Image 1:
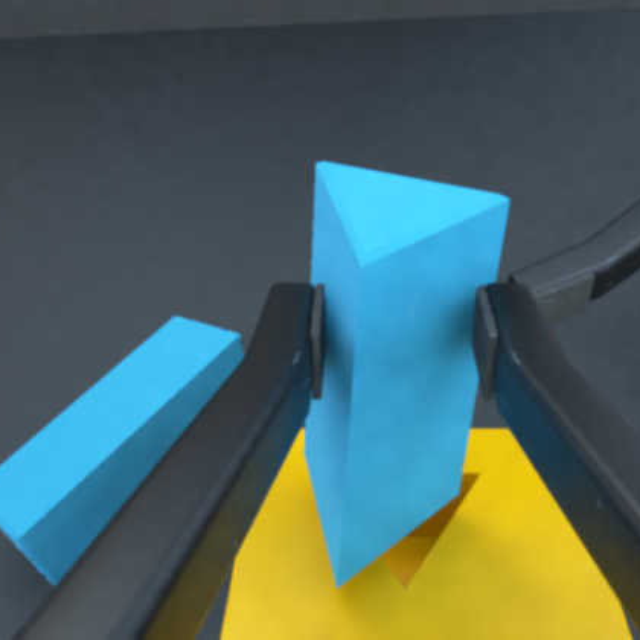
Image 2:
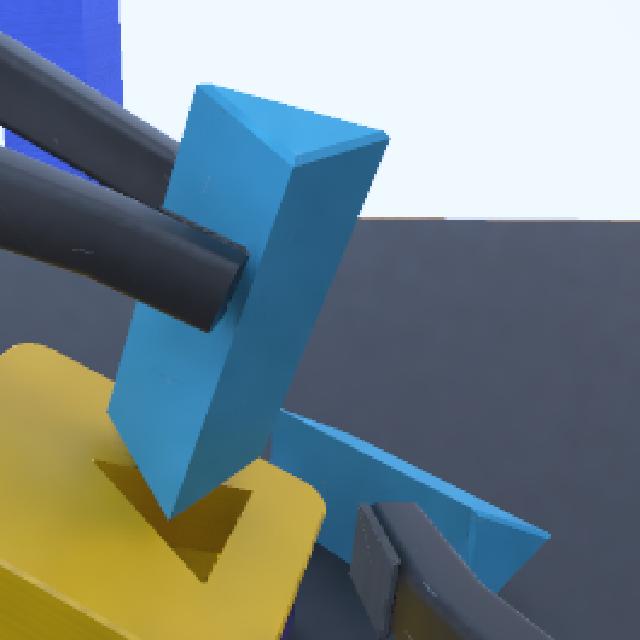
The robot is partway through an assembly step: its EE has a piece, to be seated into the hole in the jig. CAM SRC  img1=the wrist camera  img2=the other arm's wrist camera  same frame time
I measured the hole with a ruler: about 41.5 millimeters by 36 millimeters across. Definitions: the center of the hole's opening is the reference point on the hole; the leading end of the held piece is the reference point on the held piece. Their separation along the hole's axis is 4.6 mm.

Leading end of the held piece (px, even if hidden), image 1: (366, 511)
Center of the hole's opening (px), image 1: (400, 507)
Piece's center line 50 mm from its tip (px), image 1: (383, 336)
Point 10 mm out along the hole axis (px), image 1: (401, 474)
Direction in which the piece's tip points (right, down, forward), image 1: [-0.07, 0.87, 0.49]
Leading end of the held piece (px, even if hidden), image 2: (177, 464)
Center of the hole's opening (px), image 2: (183, 509)
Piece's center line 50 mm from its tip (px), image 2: (243, 272)
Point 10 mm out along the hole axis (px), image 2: (200, 475)
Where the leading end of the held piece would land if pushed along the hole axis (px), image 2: (170, 479)
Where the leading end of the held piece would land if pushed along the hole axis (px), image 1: (366, 526)
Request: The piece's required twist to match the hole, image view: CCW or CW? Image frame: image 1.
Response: CCW
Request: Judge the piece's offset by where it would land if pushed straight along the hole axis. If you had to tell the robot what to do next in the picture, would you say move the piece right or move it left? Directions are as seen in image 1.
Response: I'd say move it right.
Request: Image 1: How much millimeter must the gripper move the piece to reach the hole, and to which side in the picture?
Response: 8.0 mm to the right
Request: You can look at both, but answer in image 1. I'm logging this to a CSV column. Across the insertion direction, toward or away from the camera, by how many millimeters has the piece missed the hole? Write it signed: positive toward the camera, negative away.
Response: 6.4
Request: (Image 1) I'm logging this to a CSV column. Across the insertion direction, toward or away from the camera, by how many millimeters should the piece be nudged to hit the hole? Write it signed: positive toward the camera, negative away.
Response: -6.4
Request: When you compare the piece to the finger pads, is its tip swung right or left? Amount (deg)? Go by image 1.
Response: Left, 4°
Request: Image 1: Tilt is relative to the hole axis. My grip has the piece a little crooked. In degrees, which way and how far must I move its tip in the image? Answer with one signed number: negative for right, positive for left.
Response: -4°
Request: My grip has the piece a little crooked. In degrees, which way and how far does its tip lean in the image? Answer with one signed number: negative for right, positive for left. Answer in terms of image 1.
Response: 4°
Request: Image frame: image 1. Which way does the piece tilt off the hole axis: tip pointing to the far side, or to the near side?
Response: Far side
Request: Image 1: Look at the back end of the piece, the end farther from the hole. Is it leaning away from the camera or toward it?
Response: Toward it
